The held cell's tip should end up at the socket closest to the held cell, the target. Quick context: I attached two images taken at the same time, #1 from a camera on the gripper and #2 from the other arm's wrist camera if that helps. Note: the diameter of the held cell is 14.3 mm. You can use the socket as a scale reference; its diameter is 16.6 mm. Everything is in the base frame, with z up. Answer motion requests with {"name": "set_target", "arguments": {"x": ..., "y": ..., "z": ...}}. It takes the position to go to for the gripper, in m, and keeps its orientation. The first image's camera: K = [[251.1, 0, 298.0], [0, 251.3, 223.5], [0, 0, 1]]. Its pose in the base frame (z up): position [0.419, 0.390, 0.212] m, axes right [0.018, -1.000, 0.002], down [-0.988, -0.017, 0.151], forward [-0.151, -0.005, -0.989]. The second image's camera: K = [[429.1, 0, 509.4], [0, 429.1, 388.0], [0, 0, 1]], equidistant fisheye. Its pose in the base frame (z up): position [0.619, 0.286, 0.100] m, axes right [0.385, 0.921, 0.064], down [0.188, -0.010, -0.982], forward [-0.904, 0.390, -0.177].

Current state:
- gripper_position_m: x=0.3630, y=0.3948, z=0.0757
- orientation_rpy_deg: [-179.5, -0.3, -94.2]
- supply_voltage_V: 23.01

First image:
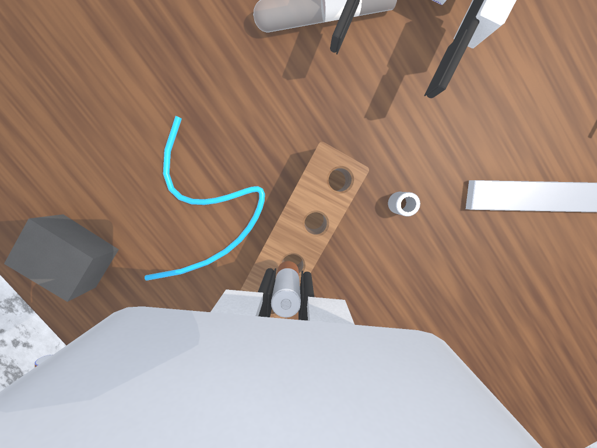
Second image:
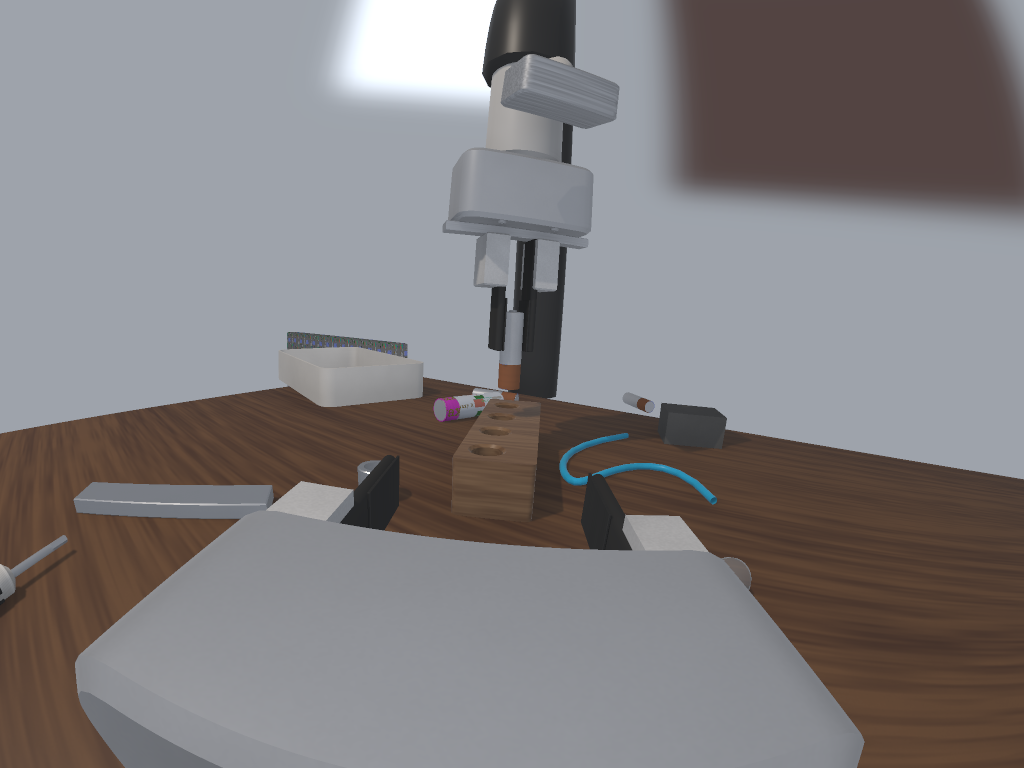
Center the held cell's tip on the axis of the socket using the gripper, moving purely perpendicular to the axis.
{"name": "set_target", "arguments": {"x": 0.3605, "y": 0.3922, "z": 0.0757}}
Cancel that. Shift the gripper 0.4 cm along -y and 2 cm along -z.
{"name": "set_target", "arguments": {"x": 0.3630, "y": 0.3908, "z": 0.0557}}
